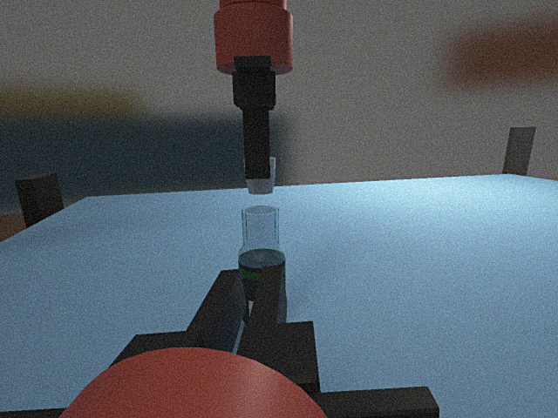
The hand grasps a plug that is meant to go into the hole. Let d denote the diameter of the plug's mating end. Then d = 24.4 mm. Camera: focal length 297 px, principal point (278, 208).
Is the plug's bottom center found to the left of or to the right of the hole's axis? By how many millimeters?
right, 1.0 mm
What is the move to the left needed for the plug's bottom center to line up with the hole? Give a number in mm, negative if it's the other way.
1.0
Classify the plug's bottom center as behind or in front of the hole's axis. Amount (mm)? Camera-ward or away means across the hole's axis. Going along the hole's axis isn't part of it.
Can't tell exactly from this view: somewhere between 10.0 mm in front and 4.0 mm behind. A closer look or another angle would help.
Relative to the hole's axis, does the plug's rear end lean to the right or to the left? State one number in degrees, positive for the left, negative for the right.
0.3
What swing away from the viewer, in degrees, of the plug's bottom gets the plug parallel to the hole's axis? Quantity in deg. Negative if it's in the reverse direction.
1.5
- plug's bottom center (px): (260, 192)
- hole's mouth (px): (260, 210)
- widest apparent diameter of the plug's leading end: 24 px
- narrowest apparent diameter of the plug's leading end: 4 px
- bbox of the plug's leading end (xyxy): [248, 190, 272, 194]
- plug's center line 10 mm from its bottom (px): (260, 180)
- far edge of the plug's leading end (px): (260, 190)
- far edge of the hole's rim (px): (260, 206)
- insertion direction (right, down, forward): [0.02, 0.97, 0.26]
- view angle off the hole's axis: 74.8°
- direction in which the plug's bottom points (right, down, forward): [0.02, 0.97, 0.23]
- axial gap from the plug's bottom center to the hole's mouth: 15.4 mm
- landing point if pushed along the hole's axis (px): (261, 210)
